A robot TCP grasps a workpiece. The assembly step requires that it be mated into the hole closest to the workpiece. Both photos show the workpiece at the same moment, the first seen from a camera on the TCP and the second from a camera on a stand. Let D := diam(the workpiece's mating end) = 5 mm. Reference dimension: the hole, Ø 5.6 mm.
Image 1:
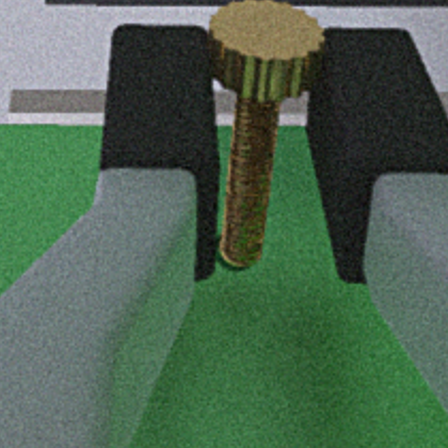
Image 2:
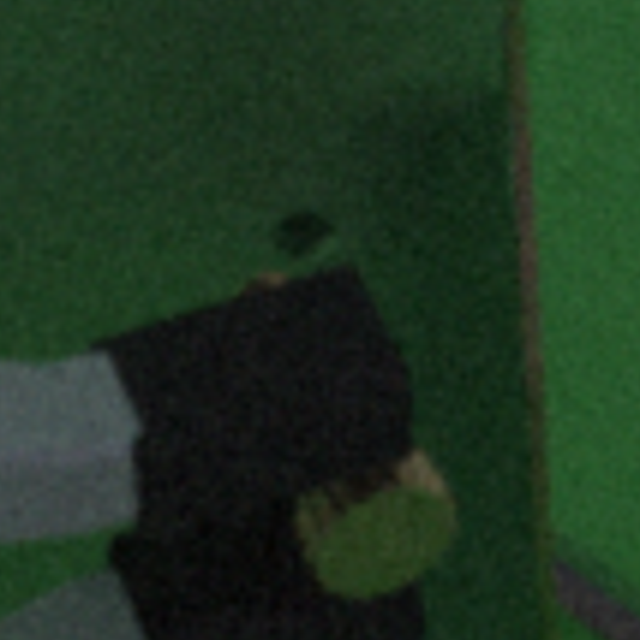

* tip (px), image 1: (241, 252)

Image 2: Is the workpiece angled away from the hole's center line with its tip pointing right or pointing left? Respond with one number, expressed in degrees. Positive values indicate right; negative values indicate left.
-20

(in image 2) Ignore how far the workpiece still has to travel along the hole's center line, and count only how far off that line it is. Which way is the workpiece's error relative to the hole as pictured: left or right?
Left
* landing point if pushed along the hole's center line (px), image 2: (265, 242)
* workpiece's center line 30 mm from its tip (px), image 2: (383, 537)
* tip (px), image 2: (263, 292)
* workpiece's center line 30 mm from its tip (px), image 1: (265, 32)
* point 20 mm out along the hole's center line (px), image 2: (300, 402)
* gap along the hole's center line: 6 mm
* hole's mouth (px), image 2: (304, 238)
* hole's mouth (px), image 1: (234, 249)
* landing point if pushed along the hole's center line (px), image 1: (237, 276)

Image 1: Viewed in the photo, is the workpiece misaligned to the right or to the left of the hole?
Right
